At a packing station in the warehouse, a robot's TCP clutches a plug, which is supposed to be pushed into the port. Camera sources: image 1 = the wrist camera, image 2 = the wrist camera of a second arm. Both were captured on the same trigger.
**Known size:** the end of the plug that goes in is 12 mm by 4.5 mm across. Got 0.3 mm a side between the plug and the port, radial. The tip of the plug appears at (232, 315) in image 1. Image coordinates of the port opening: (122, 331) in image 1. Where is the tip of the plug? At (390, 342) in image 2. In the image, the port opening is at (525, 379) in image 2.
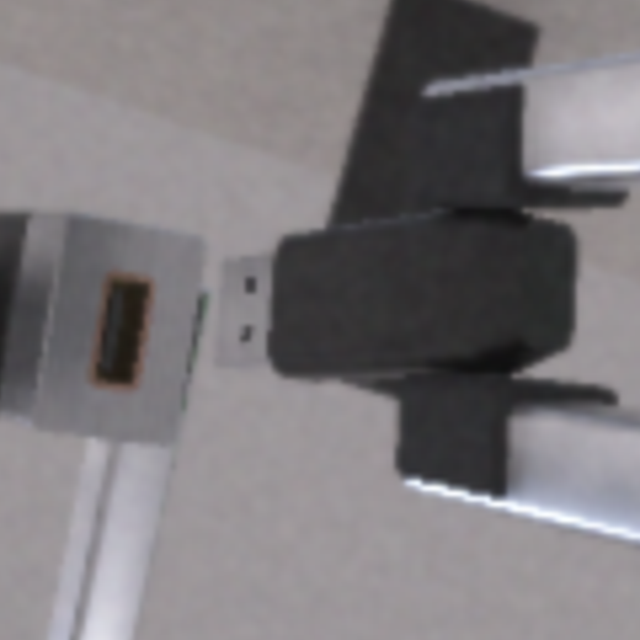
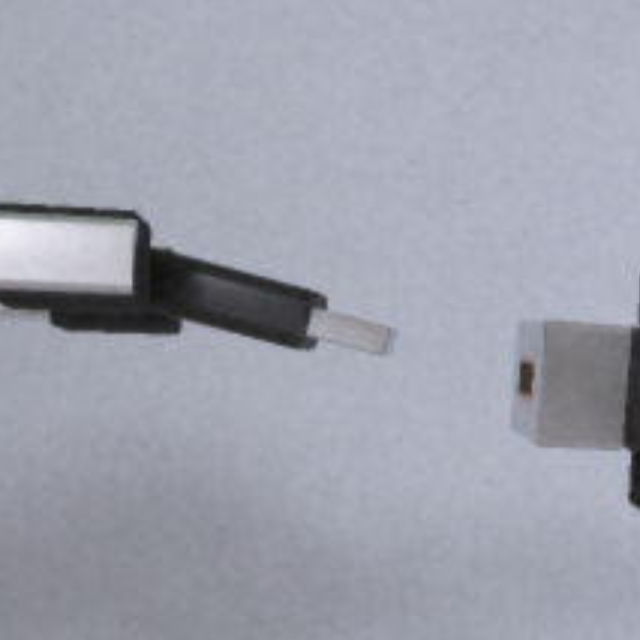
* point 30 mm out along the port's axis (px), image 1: (229, 348)
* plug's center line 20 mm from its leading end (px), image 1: (351, 303)
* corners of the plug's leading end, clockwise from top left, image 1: (220, 259), (252, 265), (244, 371), (212, 366)
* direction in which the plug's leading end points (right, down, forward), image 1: [-0.67, 0.06, 0.74]
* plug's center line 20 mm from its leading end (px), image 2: (263, 308)
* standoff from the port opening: 21 mm
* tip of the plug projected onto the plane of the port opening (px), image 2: (523, 352)
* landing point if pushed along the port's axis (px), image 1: (158, 306)
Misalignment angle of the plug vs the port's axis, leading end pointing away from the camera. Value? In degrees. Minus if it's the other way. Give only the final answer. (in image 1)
-11.3
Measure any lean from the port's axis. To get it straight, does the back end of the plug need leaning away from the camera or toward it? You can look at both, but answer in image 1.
Toward the camera
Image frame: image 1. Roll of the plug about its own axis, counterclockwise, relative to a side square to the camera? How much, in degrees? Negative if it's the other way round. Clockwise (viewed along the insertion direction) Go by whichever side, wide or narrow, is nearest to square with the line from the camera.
-12.4
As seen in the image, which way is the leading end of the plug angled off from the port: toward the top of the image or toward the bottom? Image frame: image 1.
bottom
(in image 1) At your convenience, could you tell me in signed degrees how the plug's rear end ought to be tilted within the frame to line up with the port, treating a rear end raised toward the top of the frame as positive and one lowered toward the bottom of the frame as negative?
-7.9°
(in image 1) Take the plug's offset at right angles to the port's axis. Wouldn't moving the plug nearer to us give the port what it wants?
Yes
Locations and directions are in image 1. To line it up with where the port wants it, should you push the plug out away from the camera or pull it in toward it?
Pull in
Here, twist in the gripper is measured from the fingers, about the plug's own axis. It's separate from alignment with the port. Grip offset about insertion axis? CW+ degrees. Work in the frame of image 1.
+6.7°
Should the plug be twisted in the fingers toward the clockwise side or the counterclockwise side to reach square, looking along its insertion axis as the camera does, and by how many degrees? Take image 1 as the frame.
the counterclockwise side, 6.7 degrees
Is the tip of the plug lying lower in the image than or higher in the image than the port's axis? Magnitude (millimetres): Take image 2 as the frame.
4 mm higher
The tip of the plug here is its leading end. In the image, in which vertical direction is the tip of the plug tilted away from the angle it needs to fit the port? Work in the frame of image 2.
Down
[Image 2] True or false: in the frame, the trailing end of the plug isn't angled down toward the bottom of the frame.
True
